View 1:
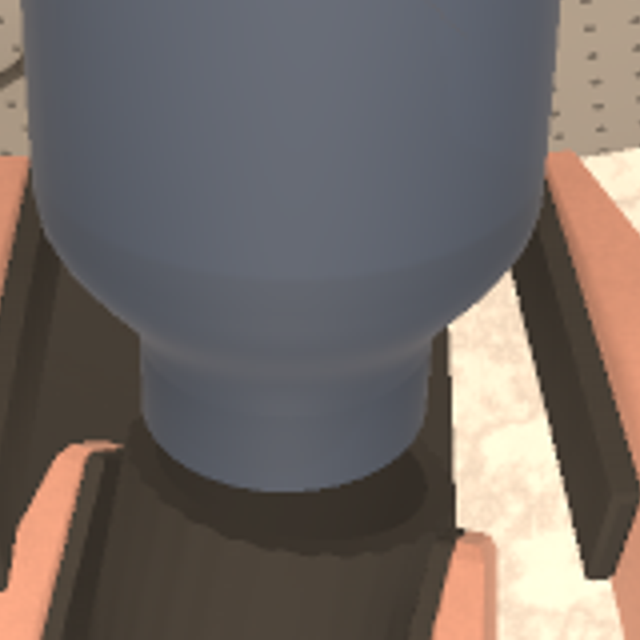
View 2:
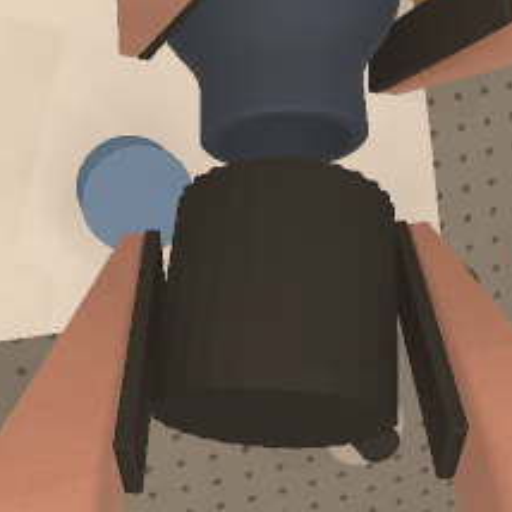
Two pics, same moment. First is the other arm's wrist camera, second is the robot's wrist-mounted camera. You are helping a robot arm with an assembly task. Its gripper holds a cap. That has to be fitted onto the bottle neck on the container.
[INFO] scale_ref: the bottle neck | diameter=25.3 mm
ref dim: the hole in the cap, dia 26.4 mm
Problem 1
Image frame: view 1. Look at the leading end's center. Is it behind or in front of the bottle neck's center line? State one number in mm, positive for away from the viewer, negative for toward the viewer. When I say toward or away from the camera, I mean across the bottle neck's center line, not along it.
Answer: +3

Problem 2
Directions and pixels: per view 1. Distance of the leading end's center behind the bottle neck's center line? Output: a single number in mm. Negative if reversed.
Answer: +3

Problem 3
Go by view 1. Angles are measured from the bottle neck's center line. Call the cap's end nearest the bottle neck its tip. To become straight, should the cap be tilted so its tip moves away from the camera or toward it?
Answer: It should be tilted so its tip moves toward the camera.

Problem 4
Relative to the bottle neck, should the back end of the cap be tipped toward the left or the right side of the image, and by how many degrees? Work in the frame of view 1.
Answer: Toward the right side, 10 degrees

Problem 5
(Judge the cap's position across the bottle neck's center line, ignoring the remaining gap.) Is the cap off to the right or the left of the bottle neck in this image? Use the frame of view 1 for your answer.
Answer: The right

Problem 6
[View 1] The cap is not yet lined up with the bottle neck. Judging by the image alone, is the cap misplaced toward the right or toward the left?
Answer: Toward the right

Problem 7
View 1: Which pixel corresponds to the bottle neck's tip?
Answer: (284,402)

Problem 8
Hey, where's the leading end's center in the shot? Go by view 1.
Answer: (292,462)

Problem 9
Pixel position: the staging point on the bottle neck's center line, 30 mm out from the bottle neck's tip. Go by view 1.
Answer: (278,612)

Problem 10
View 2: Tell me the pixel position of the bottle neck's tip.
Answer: (284,143)

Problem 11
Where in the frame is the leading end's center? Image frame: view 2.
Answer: (286,215)

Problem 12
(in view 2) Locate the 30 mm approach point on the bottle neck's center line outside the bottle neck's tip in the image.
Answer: (294,342)

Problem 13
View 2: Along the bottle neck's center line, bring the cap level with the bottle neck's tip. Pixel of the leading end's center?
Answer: (282,151)

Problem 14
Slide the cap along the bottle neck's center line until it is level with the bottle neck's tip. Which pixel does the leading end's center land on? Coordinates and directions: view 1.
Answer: (294,382)
